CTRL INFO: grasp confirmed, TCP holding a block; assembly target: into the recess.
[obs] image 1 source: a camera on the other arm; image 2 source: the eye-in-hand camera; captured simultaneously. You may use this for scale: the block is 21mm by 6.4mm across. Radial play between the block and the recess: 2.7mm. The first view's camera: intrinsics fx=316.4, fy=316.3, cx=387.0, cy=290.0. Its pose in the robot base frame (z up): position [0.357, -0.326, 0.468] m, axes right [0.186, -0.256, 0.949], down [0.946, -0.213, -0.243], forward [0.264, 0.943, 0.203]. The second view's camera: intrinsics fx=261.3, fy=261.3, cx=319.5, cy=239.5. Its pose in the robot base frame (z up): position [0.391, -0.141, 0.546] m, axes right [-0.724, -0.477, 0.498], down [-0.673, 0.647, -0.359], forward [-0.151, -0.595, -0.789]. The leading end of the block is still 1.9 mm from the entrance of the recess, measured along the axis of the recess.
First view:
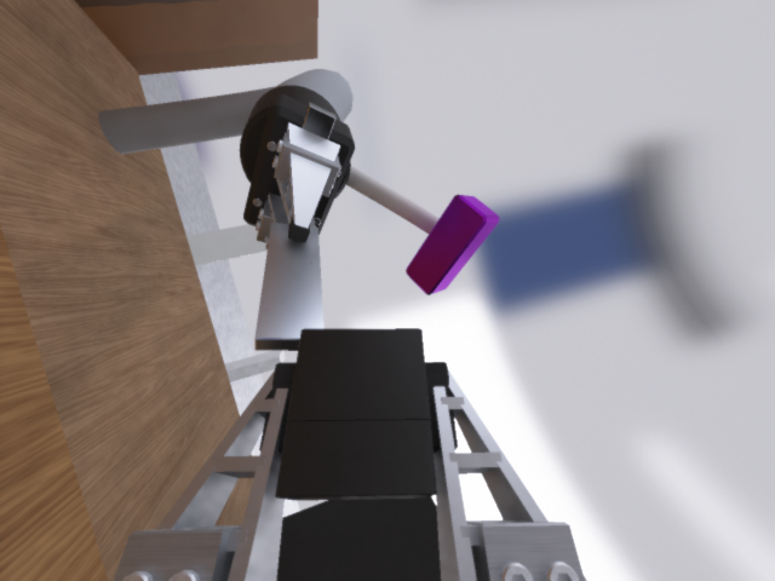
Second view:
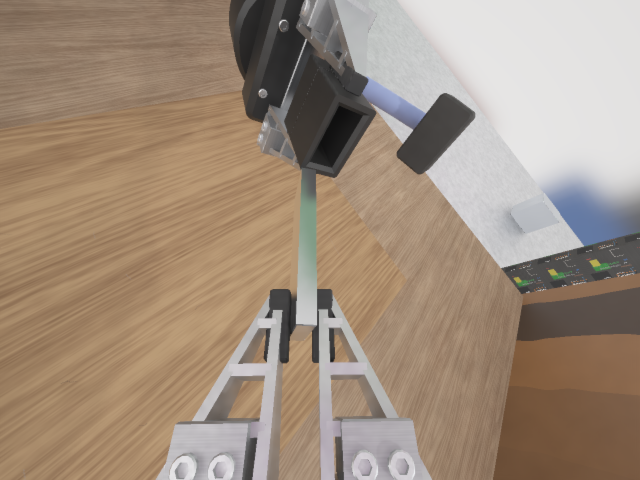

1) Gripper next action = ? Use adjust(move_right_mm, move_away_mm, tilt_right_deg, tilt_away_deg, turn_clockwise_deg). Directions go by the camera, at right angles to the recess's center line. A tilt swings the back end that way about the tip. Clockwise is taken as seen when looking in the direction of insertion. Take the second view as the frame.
adjust(20.3, -13.1, 15, 1, 15)
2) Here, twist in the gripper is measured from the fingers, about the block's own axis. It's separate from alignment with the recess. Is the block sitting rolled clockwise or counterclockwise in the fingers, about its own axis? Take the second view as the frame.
Clockwise
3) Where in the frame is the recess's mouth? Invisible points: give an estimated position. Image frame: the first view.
[363, 343]
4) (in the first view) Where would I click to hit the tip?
[290, 345]
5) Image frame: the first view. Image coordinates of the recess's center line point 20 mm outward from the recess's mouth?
[365, 290]
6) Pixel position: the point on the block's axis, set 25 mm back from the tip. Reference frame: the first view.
[292, 291]
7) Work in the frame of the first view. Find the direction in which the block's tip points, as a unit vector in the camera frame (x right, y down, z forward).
[0.18, 0.68, -0.71]
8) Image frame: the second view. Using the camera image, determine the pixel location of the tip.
[304, 185]
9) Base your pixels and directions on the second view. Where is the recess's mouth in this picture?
[336, 142]
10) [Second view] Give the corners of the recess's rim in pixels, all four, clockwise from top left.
[340, 107], [364, 117], [332, 170], [310, 164]
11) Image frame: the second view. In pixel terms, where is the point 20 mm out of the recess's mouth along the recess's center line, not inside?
[351, 172]
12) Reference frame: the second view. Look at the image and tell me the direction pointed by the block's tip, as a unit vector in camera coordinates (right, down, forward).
[-0.01, -0.84, 0.54]
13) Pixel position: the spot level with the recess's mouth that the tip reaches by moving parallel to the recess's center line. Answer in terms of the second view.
[303, 182]
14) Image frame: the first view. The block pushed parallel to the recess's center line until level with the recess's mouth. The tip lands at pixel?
[289, 350]
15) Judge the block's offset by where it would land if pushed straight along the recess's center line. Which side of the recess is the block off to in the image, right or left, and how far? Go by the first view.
Left, 22.5 mm
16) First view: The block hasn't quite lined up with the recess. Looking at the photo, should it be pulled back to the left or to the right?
It should be pulled back to the right.
